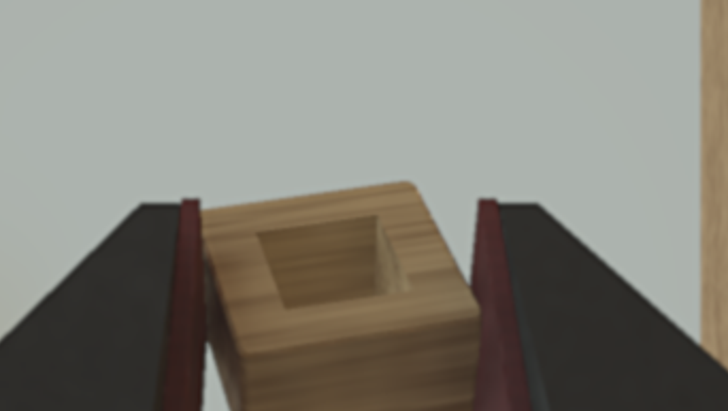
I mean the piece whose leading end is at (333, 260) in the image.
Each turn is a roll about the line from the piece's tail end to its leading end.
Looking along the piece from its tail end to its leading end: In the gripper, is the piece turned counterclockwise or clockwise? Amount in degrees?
Clockwise, 13.7 deg

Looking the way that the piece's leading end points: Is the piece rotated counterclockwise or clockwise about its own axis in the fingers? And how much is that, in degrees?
Clockwise, 13.7 deg

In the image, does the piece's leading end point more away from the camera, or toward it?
Toward
